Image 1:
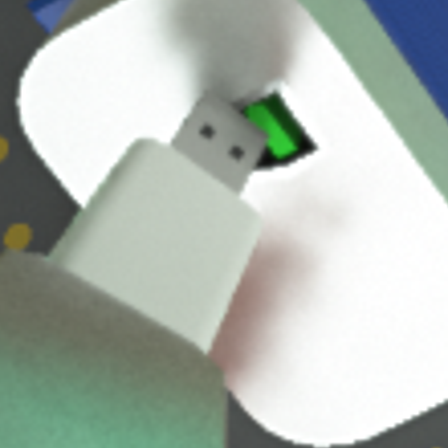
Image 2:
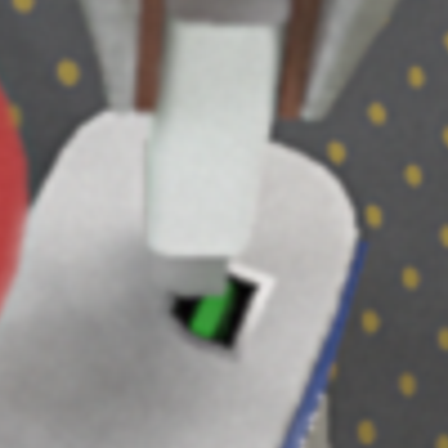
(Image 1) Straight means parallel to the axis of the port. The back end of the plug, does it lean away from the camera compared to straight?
No
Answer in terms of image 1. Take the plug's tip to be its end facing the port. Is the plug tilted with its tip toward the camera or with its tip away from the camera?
It's tilted 3° with its tip away from the camera.
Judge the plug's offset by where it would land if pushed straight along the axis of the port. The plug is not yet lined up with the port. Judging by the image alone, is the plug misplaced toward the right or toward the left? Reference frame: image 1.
Toward the left
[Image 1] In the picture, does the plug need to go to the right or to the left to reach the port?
It needs to go to the right.
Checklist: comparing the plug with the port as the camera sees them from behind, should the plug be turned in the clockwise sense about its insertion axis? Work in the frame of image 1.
Yes
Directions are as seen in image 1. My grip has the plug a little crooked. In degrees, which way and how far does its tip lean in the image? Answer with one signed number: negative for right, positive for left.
-6°
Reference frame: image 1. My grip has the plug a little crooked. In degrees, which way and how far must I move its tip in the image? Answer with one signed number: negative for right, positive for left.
6°
